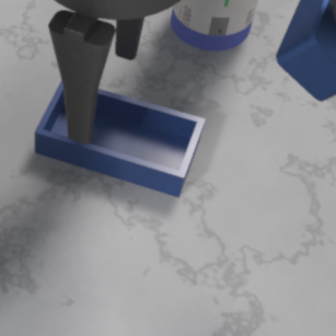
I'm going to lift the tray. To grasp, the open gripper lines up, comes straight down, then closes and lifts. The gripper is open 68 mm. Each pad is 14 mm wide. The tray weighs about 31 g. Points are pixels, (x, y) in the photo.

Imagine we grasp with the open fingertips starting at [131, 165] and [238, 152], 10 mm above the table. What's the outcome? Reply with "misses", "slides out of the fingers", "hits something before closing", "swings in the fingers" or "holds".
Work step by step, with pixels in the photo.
Way in: a finger hits the tray at [125, 160].
Answer: hits something before closing
